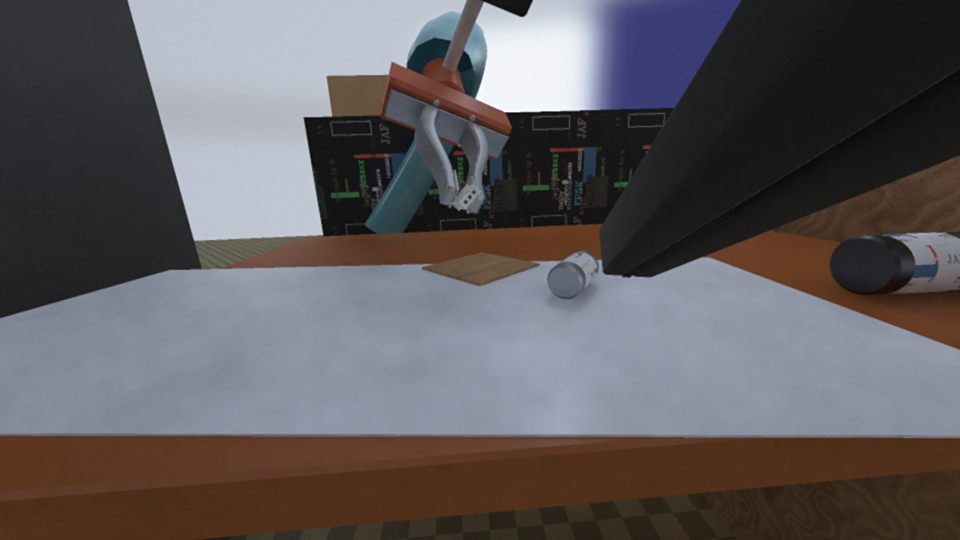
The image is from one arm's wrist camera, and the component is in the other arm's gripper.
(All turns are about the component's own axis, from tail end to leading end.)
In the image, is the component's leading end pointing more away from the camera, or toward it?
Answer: Toward

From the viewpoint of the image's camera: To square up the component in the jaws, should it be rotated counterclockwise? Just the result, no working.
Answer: Yes

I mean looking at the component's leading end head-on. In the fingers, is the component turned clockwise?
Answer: Yes

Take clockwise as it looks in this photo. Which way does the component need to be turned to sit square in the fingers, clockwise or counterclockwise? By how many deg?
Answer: 27° counterclockwise

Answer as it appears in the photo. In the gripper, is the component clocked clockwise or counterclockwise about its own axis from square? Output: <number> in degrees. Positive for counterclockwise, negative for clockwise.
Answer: -27
